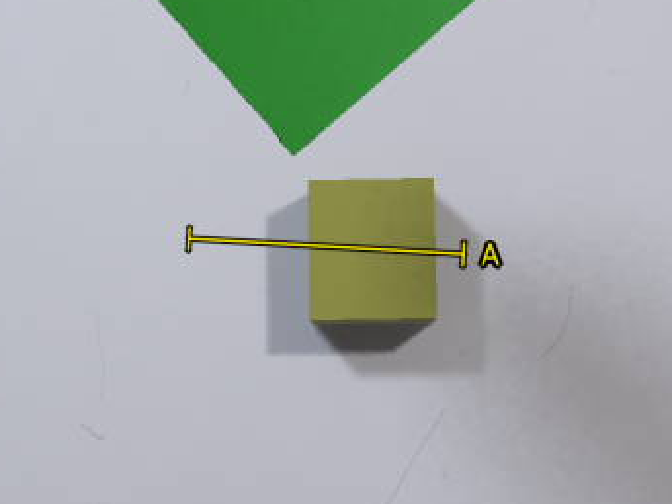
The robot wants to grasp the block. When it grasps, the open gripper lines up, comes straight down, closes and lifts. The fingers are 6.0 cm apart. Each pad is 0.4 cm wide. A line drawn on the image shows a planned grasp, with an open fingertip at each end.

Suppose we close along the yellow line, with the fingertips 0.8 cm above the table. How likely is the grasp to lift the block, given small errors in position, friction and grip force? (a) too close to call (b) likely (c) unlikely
b
